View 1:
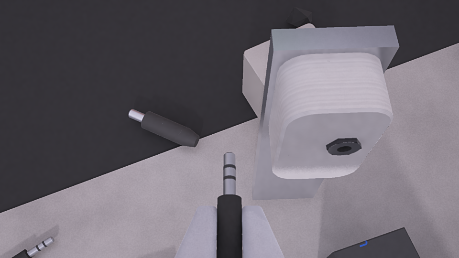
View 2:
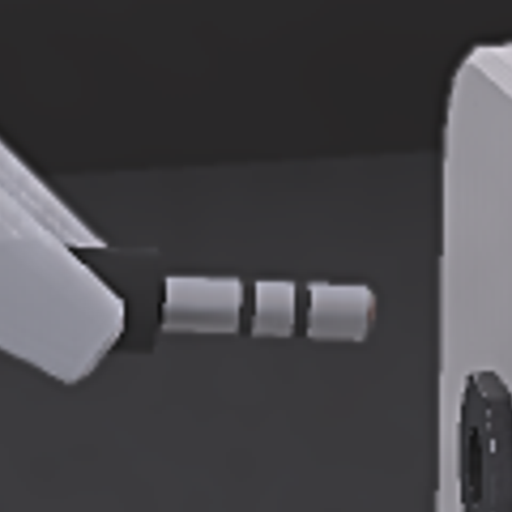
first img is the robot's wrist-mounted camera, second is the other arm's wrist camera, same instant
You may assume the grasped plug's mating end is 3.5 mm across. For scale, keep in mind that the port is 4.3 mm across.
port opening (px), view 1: (344, 148)
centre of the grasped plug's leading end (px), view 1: (229, 153)
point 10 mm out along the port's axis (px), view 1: (349, 181)
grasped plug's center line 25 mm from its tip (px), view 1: (229, 238)
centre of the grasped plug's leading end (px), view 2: (372, 314)
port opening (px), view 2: (476, 466)
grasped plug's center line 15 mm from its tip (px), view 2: (139, 301)
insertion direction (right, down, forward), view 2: [1.00, -0.03, -0.03]
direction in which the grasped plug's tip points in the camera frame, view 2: [1.00, 0.05, -0.03]
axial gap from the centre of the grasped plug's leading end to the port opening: 0 mm
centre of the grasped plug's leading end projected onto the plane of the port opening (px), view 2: (376, 314)
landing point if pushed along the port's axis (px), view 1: (229, 153)

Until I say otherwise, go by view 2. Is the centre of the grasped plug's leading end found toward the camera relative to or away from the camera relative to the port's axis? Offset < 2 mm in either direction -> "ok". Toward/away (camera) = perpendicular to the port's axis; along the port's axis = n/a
away

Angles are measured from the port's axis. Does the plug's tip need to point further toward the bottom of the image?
No

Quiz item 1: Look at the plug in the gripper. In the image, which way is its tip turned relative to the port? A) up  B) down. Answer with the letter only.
B

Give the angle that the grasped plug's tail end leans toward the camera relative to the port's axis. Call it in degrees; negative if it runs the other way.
-1
